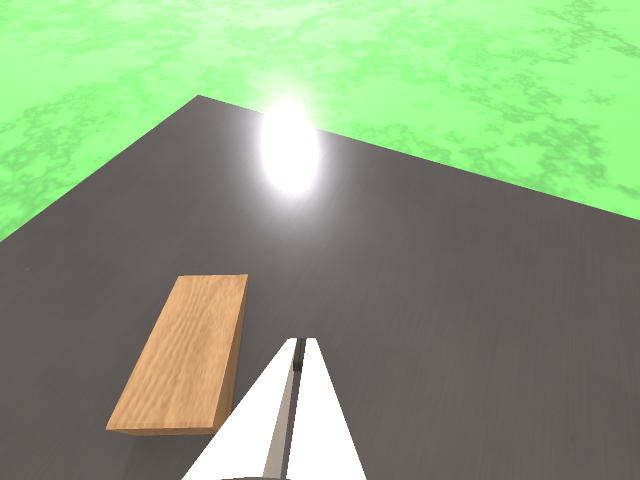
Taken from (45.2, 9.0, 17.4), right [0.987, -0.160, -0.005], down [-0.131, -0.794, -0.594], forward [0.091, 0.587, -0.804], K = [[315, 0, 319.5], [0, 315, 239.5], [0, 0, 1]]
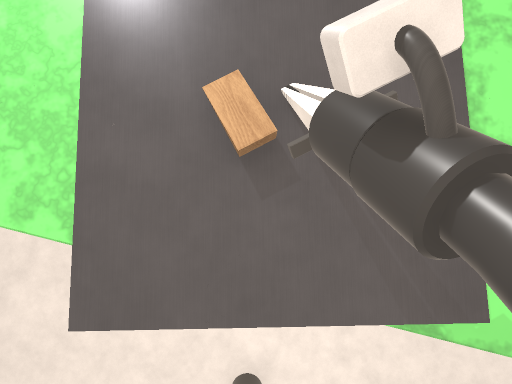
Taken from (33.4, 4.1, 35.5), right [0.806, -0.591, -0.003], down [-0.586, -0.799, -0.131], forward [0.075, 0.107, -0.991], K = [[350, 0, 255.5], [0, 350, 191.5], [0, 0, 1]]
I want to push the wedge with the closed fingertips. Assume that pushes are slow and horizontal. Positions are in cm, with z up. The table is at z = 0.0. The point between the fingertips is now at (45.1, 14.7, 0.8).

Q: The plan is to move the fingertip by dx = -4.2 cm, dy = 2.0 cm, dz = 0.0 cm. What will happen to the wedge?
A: It slides, and turns counterclockwise by about 20° (seen from above).
